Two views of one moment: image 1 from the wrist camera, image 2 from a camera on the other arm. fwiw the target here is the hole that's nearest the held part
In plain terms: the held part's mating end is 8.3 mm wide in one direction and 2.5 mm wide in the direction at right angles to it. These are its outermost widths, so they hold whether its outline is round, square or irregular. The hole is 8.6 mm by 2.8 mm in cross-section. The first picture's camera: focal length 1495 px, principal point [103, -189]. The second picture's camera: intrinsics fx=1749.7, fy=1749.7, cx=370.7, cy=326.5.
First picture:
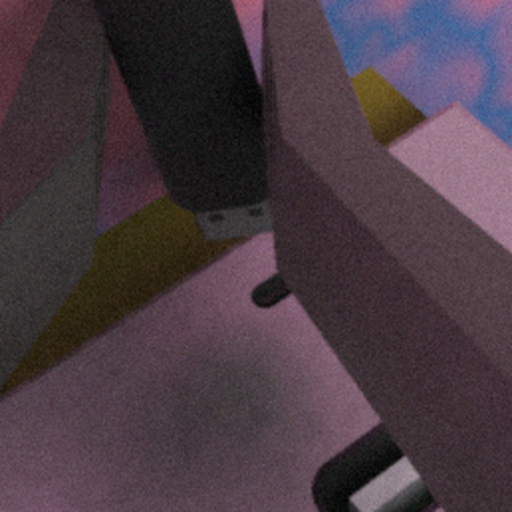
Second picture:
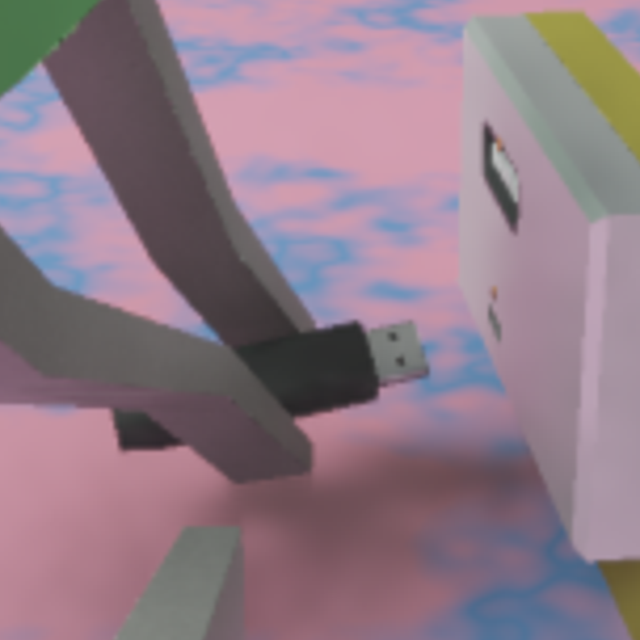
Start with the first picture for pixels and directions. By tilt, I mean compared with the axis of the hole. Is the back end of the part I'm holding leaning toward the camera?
No.

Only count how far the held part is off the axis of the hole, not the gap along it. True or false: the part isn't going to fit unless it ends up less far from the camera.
False

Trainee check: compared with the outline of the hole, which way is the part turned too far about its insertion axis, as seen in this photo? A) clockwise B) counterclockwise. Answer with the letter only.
A

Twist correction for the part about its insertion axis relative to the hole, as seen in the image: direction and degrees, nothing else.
counterclockwise 36°

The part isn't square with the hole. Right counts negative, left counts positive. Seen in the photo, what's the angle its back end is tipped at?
9°

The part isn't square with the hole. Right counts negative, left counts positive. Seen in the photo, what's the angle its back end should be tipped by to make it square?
-9°

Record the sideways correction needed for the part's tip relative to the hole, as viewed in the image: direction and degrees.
Left, 9°

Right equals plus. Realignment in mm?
4 mm

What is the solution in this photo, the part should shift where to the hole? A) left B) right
B
